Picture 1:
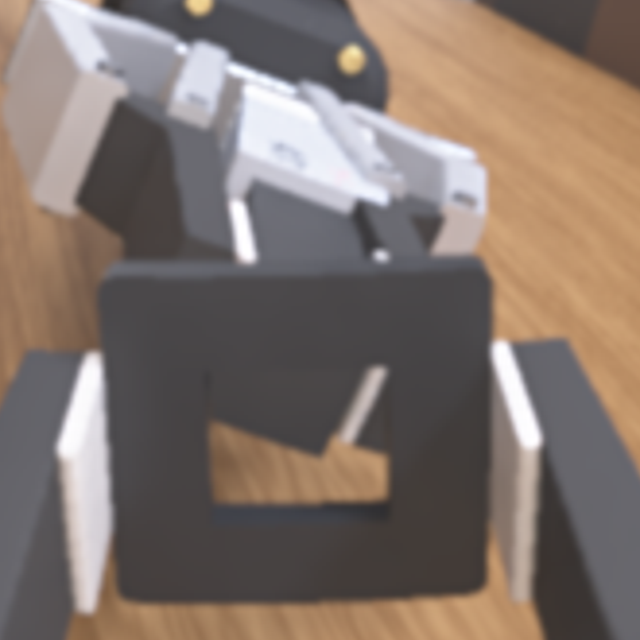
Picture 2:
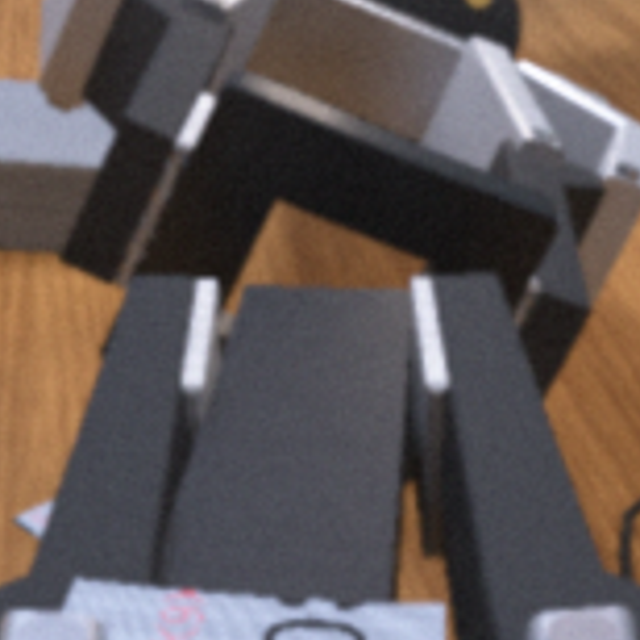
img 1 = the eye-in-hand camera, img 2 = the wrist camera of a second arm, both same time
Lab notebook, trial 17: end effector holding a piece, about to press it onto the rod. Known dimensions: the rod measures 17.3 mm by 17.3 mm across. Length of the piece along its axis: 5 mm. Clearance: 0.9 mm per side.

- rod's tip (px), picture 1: (282, 378)
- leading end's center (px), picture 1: (298, 429)
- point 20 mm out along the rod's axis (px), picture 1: (282, 450)
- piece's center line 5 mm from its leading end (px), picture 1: (299, 448)
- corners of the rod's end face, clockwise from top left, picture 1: (242, 292), (379, 342), (322, 460), (187, 412)
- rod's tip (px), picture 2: (329, 357)
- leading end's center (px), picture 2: (322, 300)
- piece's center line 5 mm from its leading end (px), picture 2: (326, 280)
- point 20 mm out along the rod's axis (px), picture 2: (343, 273)
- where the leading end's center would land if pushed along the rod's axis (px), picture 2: (310, 356)
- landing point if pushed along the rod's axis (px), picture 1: (297, 383)
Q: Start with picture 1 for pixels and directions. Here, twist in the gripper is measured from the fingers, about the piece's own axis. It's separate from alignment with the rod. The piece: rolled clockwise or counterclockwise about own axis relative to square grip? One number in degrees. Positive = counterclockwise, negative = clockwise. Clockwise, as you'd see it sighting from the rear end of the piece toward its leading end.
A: 0
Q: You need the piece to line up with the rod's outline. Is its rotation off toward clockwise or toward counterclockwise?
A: It's off toward counterclockwise.
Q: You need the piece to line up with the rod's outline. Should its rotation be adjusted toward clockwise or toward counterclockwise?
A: It should be adjusted toward clockwise.
